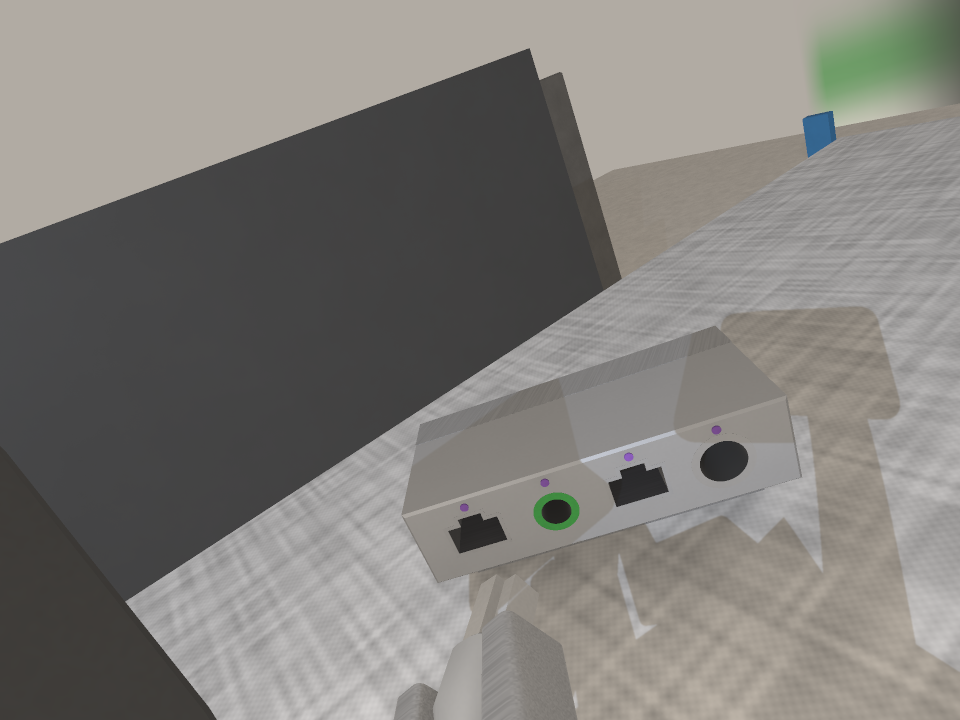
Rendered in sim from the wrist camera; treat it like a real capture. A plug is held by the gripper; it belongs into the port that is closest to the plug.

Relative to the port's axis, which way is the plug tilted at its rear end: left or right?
Left
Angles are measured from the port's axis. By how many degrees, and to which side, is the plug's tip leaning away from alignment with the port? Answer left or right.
13.8 degrees, right
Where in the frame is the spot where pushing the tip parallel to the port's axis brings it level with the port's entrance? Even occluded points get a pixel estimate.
(506, 533)
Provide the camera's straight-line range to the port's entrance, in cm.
14.3 cm
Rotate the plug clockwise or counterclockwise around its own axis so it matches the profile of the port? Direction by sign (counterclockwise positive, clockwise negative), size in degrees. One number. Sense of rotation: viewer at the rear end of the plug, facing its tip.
-27.9
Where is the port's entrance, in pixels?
(477, 535)
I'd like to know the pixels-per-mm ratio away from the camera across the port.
3.4
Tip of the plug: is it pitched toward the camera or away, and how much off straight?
Toward, 3.8°
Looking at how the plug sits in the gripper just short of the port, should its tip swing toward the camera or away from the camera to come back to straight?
Its tip should swing 3.8° away from the camera.
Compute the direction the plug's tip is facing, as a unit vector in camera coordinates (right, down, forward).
[0.24, -0.45, 0.86]
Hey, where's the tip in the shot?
(508, 594)
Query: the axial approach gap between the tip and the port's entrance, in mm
18.9
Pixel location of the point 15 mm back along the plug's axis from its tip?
(491, 658)
